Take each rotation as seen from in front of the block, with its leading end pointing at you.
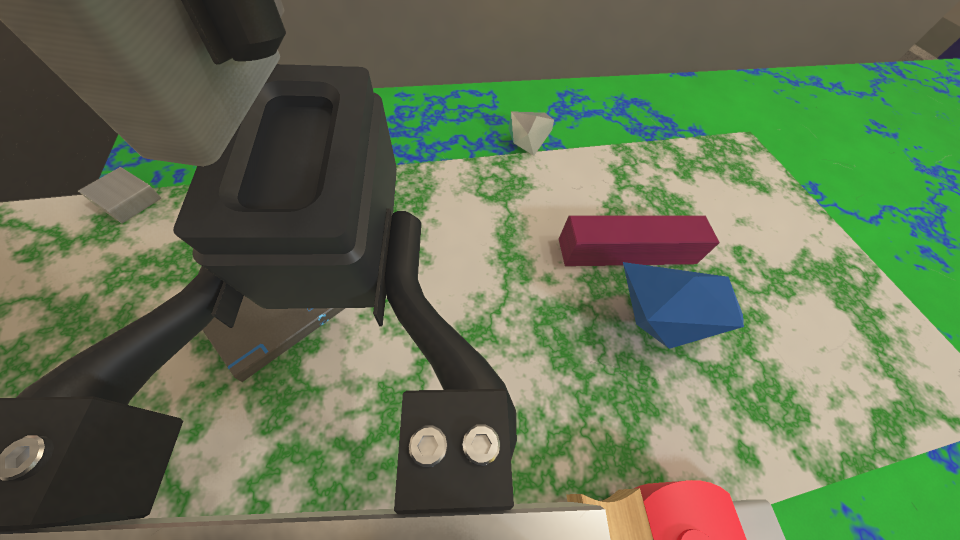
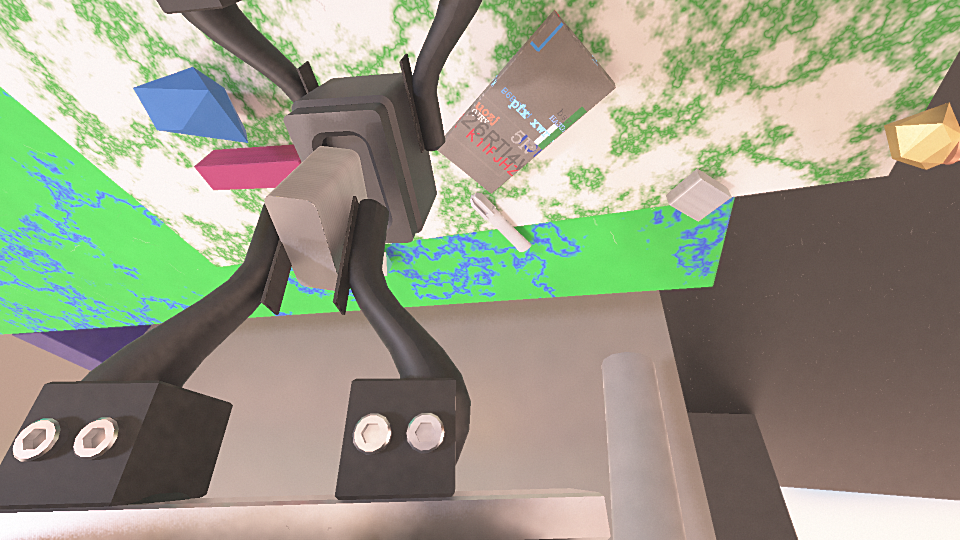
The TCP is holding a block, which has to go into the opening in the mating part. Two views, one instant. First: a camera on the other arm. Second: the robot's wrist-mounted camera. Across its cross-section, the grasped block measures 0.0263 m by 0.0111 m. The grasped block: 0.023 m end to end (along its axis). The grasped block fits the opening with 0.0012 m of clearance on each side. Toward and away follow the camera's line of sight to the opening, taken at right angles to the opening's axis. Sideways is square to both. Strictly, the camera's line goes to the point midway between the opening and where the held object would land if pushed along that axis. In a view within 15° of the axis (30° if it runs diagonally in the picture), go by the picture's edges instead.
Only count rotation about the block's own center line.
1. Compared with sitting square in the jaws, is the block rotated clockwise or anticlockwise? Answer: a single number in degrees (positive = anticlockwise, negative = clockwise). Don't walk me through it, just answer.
0
